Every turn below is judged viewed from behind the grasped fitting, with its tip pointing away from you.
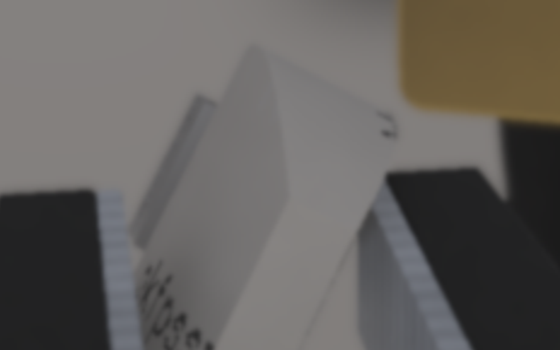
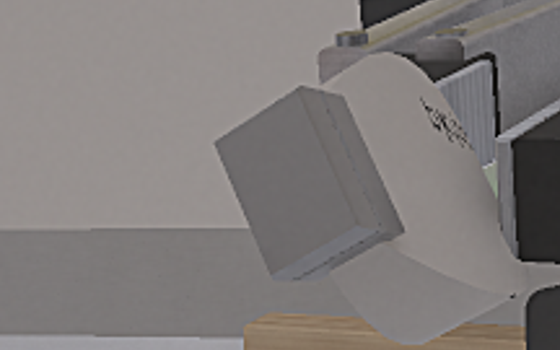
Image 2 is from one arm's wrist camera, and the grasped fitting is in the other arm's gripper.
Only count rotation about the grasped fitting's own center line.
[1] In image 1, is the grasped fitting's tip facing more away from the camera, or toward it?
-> Away
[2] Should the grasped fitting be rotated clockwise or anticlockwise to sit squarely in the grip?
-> Anticlockwise
